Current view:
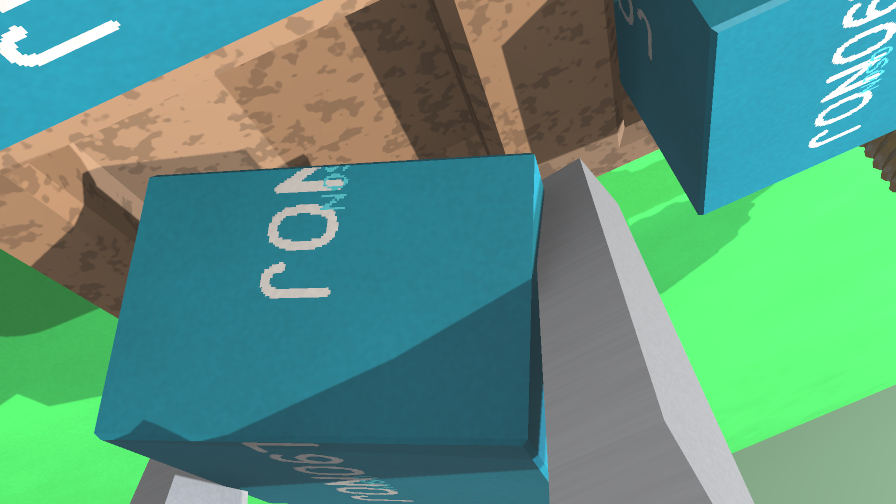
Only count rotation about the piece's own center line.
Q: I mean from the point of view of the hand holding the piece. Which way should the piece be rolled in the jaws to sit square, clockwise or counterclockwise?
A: Counterclockwise
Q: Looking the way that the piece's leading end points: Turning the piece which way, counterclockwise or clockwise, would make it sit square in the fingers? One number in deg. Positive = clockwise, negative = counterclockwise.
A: -23
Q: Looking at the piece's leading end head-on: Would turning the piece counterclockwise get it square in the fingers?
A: No
